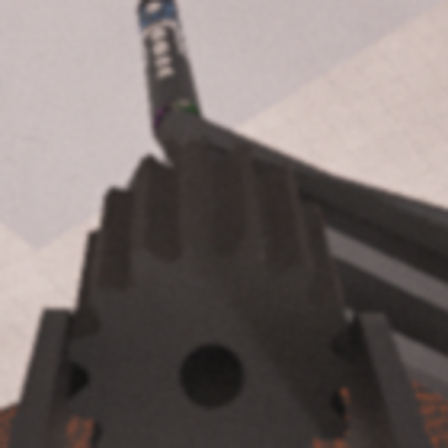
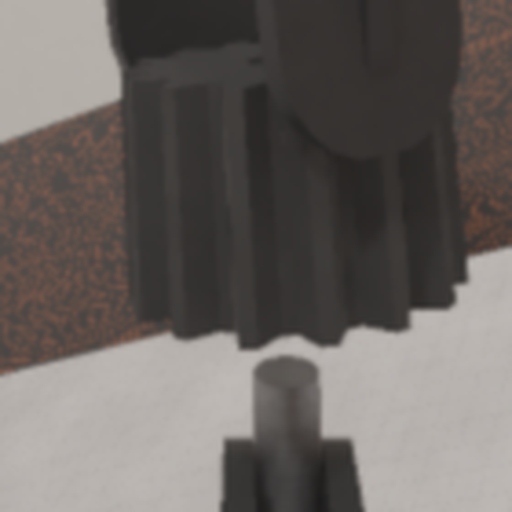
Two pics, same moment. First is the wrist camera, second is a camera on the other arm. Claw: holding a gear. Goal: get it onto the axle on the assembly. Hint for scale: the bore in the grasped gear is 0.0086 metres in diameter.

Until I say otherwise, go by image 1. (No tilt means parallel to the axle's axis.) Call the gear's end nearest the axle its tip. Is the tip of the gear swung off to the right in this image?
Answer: Yes.

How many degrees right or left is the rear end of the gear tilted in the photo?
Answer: 5° left.

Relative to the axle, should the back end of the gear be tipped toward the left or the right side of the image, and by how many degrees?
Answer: Toward the right side, 5 degrees

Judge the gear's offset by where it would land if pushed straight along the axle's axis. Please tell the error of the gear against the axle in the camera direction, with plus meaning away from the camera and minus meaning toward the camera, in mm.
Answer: -1.1 mm

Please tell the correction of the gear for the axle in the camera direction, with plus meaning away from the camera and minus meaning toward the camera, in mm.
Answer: +1.1 mm

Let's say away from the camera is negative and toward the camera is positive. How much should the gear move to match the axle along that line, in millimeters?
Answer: -1.1 mm
